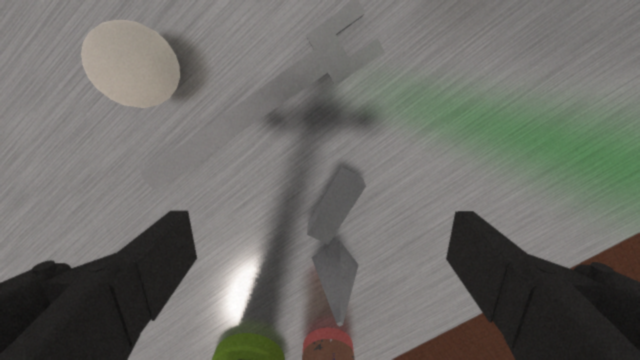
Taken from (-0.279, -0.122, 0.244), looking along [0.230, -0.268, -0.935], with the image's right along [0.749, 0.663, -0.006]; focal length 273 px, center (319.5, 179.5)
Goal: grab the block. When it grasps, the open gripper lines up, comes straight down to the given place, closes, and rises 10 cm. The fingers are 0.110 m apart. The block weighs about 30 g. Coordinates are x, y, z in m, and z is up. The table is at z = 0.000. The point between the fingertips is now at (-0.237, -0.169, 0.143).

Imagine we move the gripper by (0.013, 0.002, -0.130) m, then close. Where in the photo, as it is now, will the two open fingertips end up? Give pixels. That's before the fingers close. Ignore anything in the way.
(272, 162) and (396, 162)

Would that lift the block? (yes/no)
no

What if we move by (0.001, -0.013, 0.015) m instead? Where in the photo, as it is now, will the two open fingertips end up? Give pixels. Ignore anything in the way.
(160, 279) and (442, 279)

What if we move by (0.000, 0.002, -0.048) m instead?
(231, 188) and (417, 189)
